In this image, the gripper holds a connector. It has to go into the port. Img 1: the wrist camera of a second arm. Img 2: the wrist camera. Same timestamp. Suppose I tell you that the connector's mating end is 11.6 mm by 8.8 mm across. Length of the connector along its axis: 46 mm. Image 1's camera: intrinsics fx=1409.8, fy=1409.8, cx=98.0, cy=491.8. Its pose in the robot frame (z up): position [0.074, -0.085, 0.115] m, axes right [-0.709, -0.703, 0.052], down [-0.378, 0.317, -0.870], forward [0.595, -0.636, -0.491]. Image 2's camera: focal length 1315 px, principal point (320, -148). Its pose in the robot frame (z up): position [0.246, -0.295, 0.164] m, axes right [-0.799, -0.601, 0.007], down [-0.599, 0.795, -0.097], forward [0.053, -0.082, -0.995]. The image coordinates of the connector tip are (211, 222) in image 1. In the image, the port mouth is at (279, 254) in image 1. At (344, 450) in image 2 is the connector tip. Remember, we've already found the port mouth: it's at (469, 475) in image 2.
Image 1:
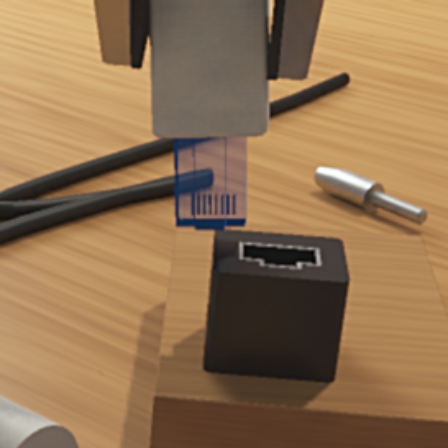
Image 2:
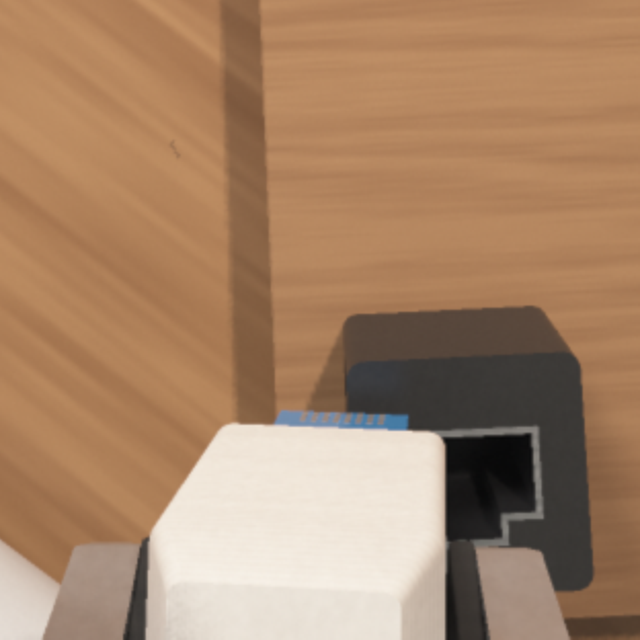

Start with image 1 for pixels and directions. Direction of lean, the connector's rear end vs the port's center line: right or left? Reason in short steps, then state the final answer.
Tip at (211, 222)
30 mm back along its center line: (210, 35)
If it were straight, that would be at (229, 38)
The difference has a component of 19.5 px left
At about 6.36 px/mm, that's 19.5 / 6.36 = 3.1 mm
Its rear end leans asin(3.1 / 30) = 6° that way, so its tip points right
Answer: left

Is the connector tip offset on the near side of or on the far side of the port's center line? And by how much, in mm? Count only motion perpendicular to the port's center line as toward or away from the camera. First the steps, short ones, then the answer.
Image 1: tip at (211, 222), port at (279, 254)
Image 2: tip at (344, 450), port at (469, 475)
Let g be the gap along the axis, d the offset away from image 1's camera, and s the offset to the right in image 1
s ≈ -11.7 mm
In image 1 it looks 4.0 mm out along the axis: 0.94 g + 0.33 d + 0.01 s = 4.0
In image 2 it looks -5.2 mm out along the axis: 0.35 g - 0.89 d + 0.28 s = -5.2
Solving: g = 3.2 mm, d = 3.4 mm
Answer: far side, 3.4 mm

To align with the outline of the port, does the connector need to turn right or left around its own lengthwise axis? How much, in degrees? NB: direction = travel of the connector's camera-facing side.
right, 3°

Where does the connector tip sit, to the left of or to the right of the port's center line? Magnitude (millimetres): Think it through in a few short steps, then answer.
Tip at (211, 222), port at (279, 254)
Gap along the axis ≈ 3.2 mm
Pushed straight in, it lands at (210, 240)
Its miss has a component of 70.5 px left
Scale that way ≈ 6.02 px/mm
Offset = 70.5 / 6.02 = 11.7 mm
Answer: left, 11.7 mm

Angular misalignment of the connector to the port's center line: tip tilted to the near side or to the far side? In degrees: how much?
near side, 5°

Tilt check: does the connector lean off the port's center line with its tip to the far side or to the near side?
near side
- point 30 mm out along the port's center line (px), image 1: (301, 69)
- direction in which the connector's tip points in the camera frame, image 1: [0.04, 0.91, 0.41]
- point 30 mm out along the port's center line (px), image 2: (520, 635)
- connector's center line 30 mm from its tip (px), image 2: (310, 568)
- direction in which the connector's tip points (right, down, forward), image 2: [0.10, 0.18, 0.98]
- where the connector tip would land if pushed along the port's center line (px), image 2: (343, 438)

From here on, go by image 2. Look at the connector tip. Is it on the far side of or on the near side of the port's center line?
near side

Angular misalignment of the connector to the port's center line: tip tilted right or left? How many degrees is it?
right, 5°

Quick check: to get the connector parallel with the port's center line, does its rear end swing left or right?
right
